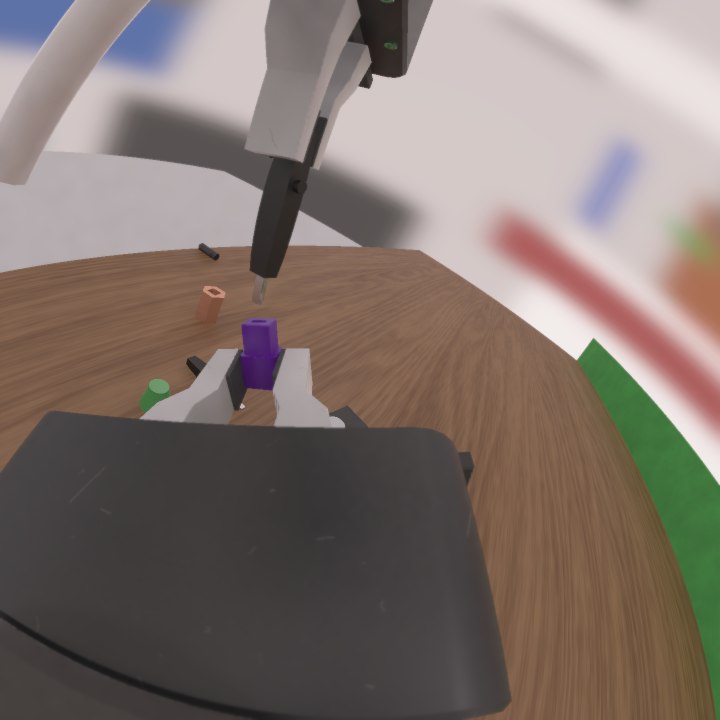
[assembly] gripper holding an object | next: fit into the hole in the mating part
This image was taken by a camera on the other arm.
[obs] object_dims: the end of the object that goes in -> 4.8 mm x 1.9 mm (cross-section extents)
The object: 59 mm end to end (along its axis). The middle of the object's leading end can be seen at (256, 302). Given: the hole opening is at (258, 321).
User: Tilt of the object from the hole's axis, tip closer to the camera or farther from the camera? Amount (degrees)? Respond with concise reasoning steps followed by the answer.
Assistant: If it were straight, the object would be seen about 76° from end-on
It's seen about 70° from end-on
Its tail end leans 76 - 70 = 6° closer to the camera, so its tip points farther from the camera
Final answer: farther, 6°

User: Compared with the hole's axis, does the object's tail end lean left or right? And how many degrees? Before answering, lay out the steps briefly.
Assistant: Tip at (256, 302)
30 mm back along its center line: (276, 216)
If it were straight, that would be at (252, 214)
The difference has a component of 24.1 px right
At about 3.11 px/mm, that's 24.1 / 3.11 = 7.7 mm
Its tail end leans asin(7.7 / 30) = 15° that way, so its tip points left
Final answer: right, 15°
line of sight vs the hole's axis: 73°
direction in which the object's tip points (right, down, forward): [-0.29, 0.86, 0.41]
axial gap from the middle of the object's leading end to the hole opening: 7.0 mm
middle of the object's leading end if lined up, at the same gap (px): (257, 301)
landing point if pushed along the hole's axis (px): (258, 322)
